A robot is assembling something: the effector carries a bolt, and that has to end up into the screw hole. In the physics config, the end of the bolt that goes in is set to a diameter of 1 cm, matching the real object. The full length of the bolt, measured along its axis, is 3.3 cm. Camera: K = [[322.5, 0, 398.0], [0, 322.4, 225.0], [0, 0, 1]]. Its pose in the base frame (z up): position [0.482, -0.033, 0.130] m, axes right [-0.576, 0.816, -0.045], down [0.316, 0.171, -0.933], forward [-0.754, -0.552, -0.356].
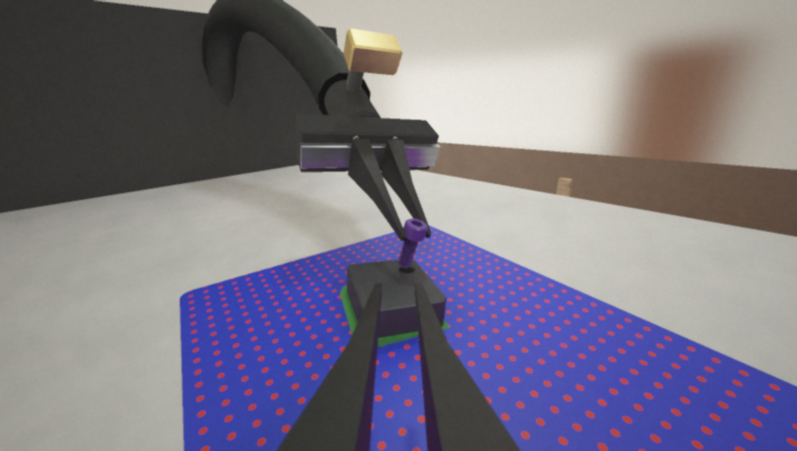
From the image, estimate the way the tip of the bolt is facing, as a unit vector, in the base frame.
[0.09, -0.30, -0.95]
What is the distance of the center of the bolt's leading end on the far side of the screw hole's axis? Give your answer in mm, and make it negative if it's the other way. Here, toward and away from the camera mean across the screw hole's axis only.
-0.4
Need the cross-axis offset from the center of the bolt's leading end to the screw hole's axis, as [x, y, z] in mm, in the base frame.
[-1.5, 1.5, -0.2]
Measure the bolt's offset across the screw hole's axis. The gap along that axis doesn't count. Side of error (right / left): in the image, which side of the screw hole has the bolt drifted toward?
Left
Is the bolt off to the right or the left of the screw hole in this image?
The left
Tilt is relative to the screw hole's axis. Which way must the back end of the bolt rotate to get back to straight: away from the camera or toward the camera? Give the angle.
Away from the camera, 7°
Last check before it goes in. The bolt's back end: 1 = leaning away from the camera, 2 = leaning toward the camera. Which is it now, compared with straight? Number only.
2
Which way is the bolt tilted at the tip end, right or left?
Left
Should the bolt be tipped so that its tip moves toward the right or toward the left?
Its tip should move toward the right.
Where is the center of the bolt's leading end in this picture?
(403, 264)
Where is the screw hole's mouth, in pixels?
(406, 269)
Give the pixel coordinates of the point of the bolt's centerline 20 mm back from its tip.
(411, 240)
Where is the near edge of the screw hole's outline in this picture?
(406, 272)
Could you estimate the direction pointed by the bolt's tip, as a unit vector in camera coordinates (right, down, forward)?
[-0.25, 0.87, 0.43]
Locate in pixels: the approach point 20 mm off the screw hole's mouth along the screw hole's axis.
(408, 242)
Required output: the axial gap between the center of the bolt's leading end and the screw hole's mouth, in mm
3.9 mm
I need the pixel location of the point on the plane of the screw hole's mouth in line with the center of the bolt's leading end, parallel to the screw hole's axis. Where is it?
(403, 269)
